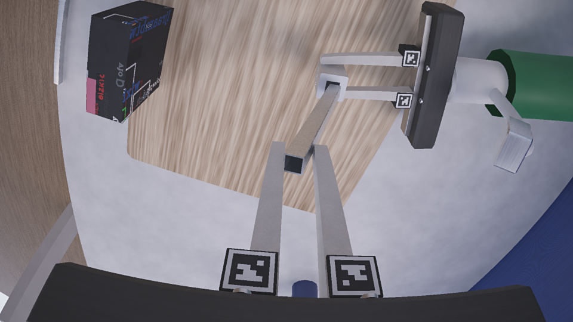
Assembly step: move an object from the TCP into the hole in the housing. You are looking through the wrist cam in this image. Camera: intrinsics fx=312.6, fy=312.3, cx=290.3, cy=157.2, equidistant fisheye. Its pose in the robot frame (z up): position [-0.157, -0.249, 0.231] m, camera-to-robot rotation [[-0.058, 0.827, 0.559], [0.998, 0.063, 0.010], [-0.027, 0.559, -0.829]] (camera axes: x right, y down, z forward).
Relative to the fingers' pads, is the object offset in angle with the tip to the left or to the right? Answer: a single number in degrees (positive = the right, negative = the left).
15

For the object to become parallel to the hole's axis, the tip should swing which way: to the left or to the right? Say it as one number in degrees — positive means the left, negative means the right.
11

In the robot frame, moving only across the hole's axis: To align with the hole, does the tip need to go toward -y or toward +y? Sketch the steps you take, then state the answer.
Move to the right ≈ -1.5 mm, along [-0.31, 0.95, 0.02]
Move further from the camera ≈ -1.3 mm, along [0.95, 0.31, -0.08]
y: -1.5 × 0.95 + -1.3 × 0.31 = -1.8 mm
So: -y

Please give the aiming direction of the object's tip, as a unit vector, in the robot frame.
[0.08, 0.25, -0.96]

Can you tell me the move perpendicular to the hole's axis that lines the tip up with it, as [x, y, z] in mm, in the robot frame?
[-0.8, -1.9, 0.1]

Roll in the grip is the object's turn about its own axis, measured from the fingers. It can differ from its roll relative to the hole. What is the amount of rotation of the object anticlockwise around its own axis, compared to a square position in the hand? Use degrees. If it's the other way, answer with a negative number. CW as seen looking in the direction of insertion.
-1

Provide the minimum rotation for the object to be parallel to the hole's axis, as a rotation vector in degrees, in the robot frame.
[-15, 9, 1]

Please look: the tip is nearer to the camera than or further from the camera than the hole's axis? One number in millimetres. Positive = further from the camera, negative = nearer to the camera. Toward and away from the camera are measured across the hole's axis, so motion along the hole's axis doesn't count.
1.3

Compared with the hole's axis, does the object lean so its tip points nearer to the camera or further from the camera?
Further

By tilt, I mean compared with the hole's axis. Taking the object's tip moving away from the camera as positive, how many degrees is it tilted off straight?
13°
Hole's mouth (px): [332, 87]
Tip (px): [334, 90]
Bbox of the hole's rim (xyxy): [324, 80, 340, 94]
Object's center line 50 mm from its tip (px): [323, 109]
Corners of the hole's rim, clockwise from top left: [326, 80], [340, 82], [337, 94], [324, 92]
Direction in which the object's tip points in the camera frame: [0.27, -0.46, 0.85]
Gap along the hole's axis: 3.2 mm
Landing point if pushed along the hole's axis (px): [334, 88]
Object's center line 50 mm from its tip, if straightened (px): [341, 121]
